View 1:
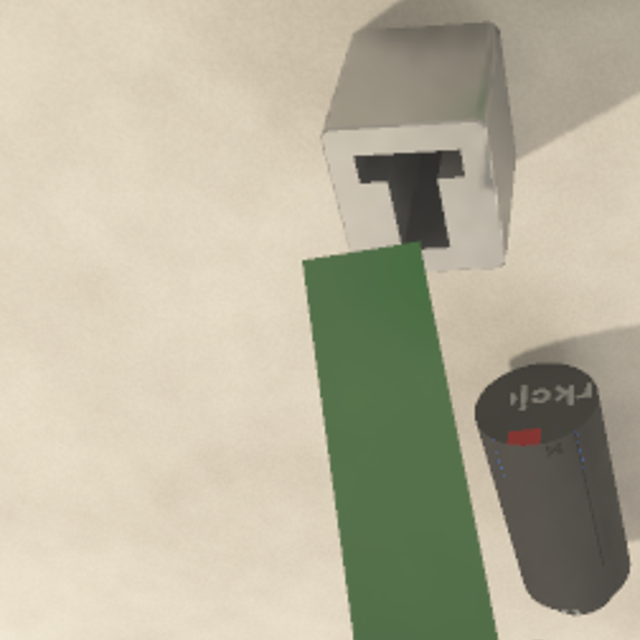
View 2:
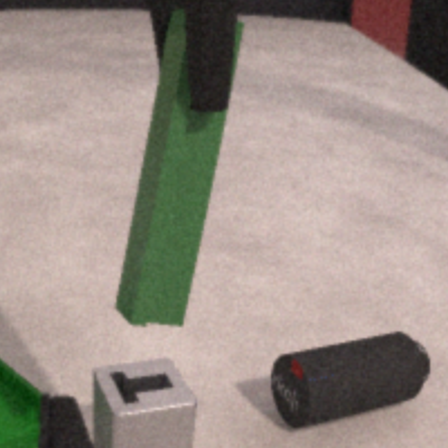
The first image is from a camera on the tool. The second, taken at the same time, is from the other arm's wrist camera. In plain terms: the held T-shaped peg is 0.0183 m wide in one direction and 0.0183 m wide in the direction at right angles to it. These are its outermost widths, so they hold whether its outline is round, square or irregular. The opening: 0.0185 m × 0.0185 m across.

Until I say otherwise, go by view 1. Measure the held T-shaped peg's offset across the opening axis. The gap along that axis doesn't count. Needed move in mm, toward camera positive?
1 mm
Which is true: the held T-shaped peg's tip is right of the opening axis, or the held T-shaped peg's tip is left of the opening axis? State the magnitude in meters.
Left, 0.004 m
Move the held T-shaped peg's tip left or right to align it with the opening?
Right
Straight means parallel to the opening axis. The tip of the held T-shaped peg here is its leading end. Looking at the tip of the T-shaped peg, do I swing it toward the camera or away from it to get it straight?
Away
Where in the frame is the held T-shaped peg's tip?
(371, 292)
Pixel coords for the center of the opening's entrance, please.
(417, 202)
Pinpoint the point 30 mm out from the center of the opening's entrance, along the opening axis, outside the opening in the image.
(397, 302)
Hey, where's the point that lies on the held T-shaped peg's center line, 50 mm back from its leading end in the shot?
(415, 553)
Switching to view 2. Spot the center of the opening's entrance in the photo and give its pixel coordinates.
(143, 384)
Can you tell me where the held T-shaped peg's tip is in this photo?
(150, 319)
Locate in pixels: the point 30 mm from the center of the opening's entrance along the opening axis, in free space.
(147, 304)
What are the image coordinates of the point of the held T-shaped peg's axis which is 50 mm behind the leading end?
(182, 159)
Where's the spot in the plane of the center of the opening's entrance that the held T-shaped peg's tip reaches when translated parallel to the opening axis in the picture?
(147, 391)
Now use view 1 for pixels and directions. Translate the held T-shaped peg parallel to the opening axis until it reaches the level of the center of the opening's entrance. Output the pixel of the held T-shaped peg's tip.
(391, 203)
